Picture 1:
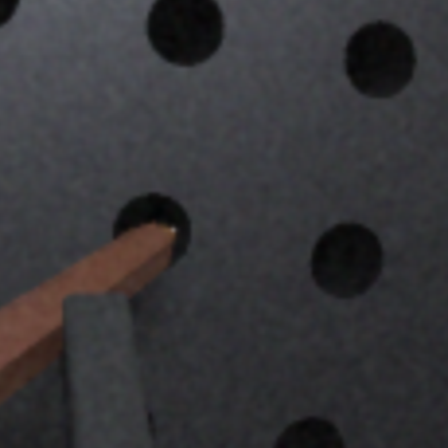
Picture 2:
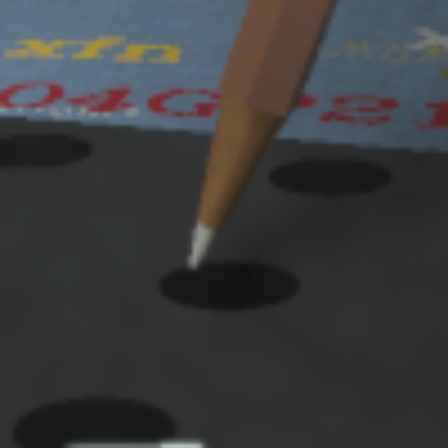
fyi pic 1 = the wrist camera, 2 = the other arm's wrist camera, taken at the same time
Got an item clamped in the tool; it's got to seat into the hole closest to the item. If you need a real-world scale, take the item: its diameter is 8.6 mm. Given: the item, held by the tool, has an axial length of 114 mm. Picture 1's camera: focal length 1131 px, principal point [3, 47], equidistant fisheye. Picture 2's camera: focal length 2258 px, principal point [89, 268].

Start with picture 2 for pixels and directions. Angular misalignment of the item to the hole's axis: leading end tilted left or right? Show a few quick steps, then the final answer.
Leading end at [193, 265]
20 mm back along its center line: [260, 90]
If it were straight, that would be at [190, 77]
The difference has a component of 69.5 px right
At about 10.04 px/mm, that's 69.5 / 10.04 = 6.9 mm
Its tail end leans asin(6.9 / 20) = 20° that way, so its leading end points left
=> Left

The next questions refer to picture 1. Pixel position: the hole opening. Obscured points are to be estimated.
[152, 233]

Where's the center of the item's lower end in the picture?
[173, 230]

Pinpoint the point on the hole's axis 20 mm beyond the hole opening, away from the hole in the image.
[167, 249]

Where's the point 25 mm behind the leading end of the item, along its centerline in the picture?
[141, 253]

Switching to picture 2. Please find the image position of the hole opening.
[229, 285]

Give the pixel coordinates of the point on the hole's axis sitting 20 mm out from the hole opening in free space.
[227, 98]

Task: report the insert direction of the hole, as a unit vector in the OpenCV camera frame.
[0.03, 0.94, 0.34]

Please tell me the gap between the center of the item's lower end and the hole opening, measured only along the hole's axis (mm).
2.3 mm

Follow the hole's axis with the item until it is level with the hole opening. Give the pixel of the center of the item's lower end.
[194, 286]

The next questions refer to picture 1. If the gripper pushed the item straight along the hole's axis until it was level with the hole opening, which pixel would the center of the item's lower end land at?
[171, 228]

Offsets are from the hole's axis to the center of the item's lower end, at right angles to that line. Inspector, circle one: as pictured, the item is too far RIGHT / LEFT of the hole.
Right

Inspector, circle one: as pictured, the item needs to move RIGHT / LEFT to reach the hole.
Left

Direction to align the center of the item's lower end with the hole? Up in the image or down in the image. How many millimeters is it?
Down, 0.8 mm

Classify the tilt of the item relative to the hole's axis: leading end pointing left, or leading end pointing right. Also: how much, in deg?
Right, 20°

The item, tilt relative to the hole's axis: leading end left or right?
Right
